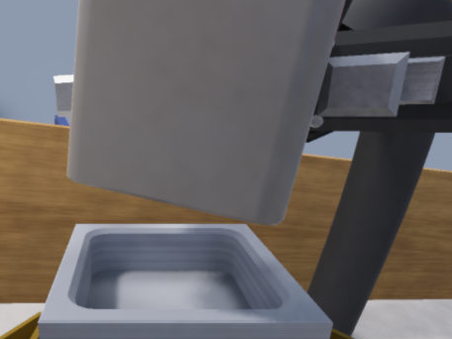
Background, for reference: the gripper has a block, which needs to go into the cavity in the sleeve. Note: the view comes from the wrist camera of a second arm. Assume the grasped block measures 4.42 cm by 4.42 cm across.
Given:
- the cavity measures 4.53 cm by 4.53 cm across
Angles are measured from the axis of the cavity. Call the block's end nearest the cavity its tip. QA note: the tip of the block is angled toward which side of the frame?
Left
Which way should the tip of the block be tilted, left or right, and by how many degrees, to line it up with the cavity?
Right, 6.9 degrees
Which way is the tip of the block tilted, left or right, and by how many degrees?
Left, 6.9 degrees
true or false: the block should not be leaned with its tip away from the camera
false
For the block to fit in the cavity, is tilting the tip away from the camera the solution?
Yes
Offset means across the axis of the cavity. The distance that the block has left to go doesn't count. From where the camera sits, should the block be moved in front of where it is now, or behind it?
behind
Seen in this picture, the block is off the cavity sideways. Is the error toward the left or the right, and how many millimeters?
Toward the right, 3.5 mm
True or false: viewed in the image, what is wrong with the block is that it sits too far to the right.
True
